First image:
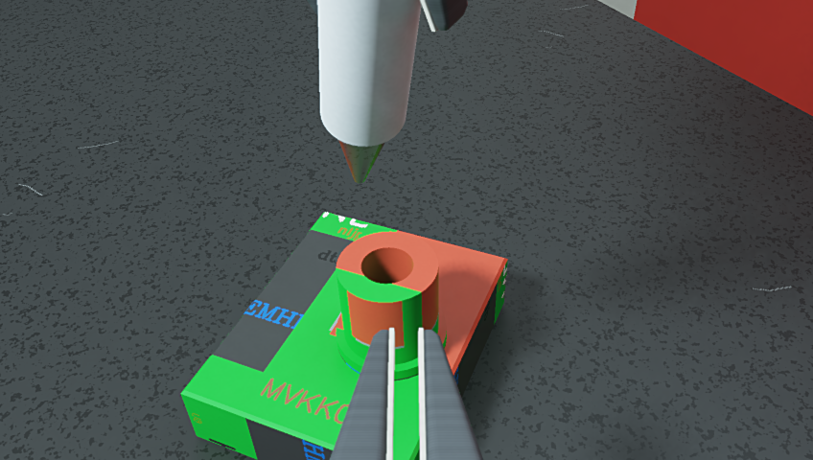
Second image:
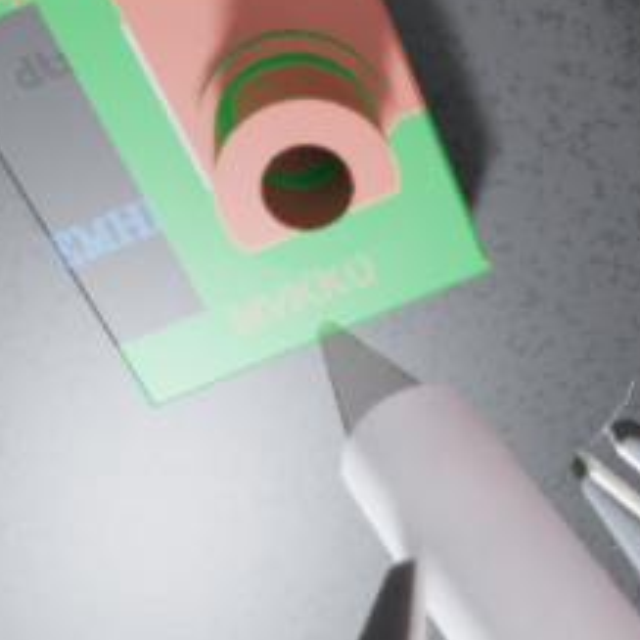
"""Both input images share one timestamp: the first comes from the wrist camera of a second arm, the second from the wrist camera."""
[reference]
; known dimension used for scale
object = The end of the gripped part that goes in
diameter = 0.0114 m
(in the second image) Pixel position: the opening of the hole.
(307, 188)
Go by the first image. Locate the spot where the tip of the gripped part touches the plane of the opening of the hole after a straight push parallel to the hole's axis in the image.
(368, 278)
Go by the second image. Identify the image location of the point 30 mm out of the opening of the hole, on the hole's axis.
(326, 291)
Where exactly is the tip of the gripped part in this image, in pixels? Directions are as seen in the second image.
(326, 329)
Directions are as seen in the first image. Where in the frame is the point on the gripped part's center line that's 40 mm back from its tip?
(368, 32)
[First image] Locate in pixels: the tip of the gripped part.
(359, 178)
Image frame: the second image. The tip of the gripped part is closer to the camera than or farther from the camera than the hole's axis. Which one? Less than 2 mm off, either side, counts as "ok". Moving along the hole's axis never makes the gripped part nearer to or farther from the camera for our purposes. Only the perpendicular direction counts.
Farther
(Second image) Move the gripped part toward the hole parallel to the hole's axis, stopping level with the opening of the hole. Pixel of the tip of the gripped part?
(309, 230)
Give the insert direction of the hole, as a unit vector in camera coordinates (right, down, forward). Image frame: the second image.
[-0.22, -0.50, 0.84]
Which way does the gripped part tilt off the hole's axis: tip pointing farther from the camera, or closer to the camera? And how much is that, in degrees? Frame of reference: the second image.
Closer, 12°
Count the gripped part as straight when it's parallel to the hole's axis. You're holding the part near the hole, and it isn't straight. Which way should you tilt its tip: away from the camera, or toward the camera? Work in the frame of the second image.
away
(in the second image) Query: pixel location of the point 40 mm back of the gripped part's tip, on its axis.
(499, 569)
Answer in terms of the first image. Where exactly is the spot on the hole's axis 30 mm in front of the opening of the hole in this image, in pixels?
(380, 156)
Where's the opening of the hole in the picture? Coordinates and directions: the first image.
(387, 265)
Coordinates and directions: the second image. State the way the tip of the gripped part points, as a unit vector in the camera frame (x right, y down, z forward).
[-0.50, -0.58, 0.64]
